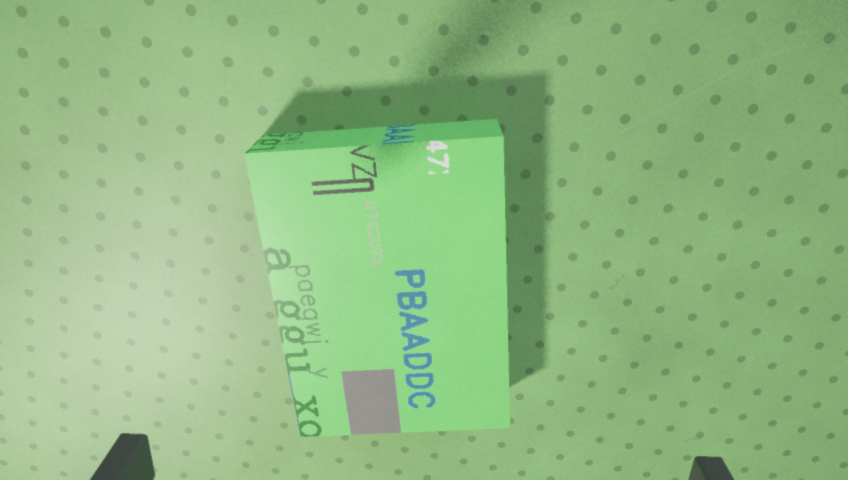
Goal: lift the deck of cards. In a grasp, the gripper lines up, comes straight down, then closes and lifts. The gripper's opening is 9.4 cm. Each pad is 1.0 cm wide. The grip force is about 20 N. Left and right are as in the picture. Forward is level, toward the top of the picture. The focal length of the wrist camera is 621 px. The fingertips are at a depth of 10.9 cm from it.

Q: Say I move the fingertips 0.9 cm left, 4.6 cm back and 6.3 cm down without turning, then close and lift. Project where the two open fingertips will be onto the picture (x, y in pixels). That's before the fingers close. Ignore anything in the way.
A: [237, 420] and [551, 433]

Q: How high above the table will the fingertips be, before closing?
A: 1.1 cm

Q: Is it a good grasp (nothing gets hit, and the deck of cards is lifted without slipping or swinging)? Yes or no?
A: No

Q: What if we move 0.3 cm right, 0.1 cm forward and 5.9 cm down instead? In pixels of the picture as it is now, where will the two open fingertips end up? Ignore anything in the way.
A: [258, 288] and [618, 302]

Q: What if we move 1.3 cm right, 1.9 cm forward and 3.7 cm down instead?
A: [266, 266] and [700, 282]

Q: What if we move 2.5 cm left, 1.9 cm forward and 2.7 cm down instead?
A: [68, 287] and [530, 304]
